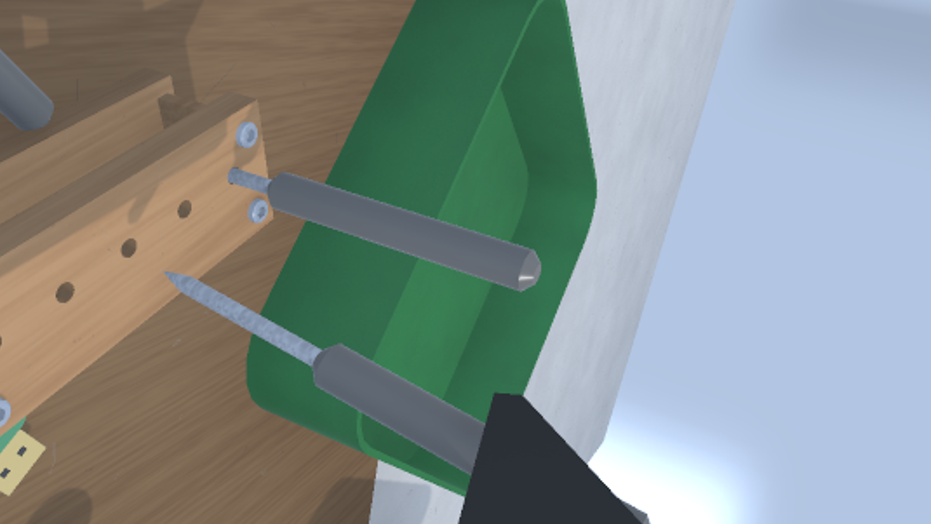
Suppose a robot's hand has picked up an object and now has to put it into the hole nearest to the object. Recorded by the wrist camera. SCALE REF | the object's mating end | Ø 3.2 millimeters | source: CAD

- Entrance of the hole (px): (129, 248)
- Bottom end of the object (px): (165, 272)
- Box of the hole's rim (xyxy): [121, 238, 136, 257]
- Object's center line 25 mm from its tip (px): (279, 337)
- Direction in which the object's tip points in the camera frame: [-0.86, -0.43, 0.27]
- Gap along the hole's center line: 11 mm
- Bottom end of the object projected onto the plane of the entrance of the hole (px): (116, 253)
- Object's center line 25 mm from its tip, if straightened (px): (282, 317)
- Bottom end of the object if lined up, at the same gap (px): (176, 266)

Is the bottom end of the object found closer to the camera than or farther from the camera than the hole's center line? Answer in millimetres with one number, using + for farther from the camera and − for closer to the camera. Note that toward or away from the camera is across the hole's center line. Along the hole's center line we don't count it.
-2

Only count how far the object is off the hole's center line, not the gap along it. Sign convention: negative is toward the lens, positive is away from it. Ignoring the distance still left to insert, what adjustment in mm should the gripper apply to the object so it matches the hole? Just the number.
2

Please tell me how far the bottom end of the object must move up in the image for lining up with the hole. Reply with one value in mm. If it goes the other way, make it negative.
2

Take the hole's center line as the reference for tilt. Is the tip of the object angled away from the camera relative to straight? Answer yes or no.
no

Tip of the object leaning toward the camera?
Yes

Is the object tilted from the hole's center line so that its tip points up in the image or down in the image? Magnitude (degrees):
7° up
